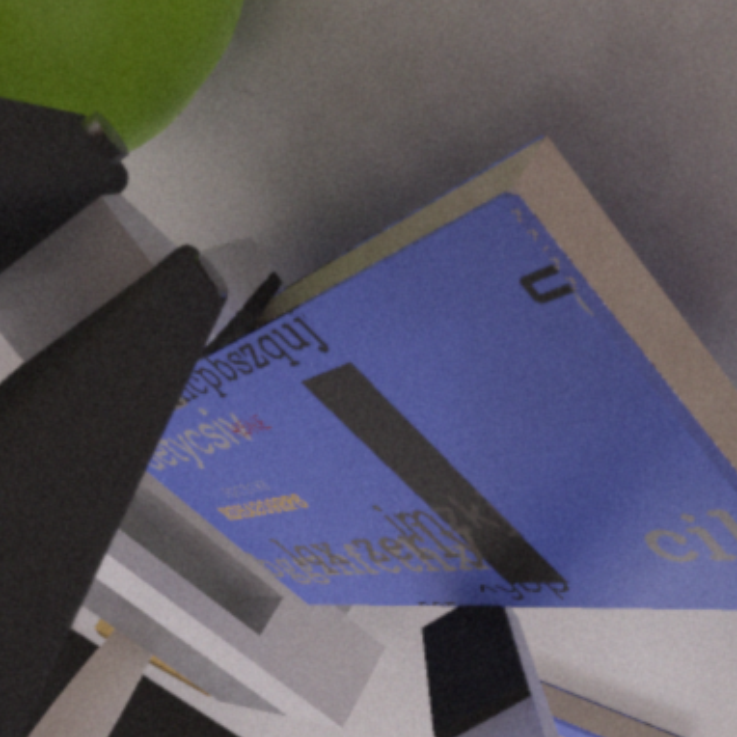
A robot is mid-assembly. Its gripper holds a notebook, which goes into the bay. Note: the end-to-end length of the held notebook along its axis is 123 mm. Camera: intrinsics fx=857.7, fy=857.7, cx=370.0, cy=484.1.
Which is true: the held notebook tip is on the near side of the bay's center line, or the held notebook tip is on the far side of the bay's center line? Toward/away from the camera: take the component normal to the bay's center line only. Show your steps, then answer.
Tip at [215, 502], bay at [171, 538]
Gap along the axis ≈ 21.0 mm
Pushed straight in, it lands at [178, 510]
Its miss has a component of 11.6 px to the far side
Scale that way ≈ 3.93 px/mm
Offset = 11.6 / 3.93 = 3.0 mm
=> far side
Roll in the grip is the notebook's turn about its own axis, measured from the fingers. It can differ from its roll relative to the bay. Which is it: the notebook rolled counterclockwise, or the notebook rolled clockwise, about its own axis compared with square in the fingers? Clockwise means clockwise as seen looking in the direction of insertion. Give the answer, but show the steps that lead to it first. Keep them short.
Across its tip, its midline runs from [102, 407] to [314, 586]
Square in the fingers, that would run from [123, 387] to [298, 607]
So it's rolled about 12° counterclockwise
=> counterclockwise
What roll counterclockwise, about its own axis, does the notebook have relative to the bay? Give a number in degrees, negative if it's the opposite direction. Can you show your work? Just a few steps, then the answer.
Across its tip, its midline runs from [102, 407] to [314, 586]
Matched to the bay, that would run from [101, 409] to [315, 584]
So it's rolled about 1° clockwise
=> -1
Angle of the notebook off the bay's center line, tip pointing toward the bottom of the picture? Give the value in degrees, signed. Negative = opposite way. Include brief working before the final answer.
Tip at [215, 502]
50 mm back along its center line: [336, 477]
If it were straight, that would be at [336, 475]
The difference has a component of 1.6 px toward the bottom of the picture
At about 5.71 px/mm, that's 1.6 / 5.71 = 0.3 mm
Its rear end leans asin(0.3 / 50) = 0° that way
=> 0
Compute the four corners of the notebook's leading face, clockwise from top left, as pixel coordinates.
[113, 394], [322, 573], [306, 599], [90, 421]
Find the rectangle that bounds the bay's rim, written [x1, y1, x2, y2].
[41, 430, 283, 636]
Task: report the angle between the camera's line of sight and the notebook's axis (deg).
25
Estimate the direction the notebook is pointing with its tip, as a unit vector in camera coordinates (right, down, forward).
[-0.57, 0.11, 0.81]
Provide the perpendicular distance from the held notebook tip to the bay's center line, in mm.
6.9
